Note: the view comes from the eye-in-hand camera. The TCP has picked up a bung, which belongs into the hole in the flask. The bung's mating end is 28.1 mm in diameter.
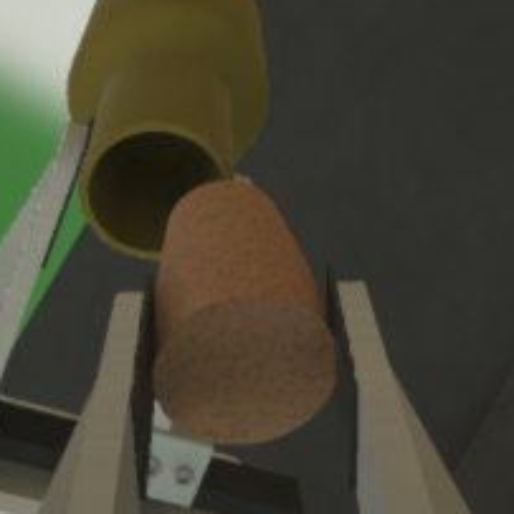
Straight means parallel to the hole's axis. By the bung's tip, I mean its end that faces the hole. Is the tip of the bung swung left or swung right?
It's swung left.

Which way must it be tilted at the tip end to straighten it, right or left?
right

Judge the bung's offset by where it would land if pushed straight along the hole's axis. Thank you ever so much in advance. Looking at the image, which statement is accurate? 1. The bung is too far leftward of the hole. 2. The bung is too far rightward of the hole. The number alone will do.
2

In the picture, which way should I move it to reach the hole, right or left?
left

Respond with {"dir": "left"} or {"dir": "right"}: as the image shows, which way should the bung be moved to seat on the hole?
{"dir": "left"}

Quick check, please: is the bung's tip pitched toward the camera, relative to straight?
Yes

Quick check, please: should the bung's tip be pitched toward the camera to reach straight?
No
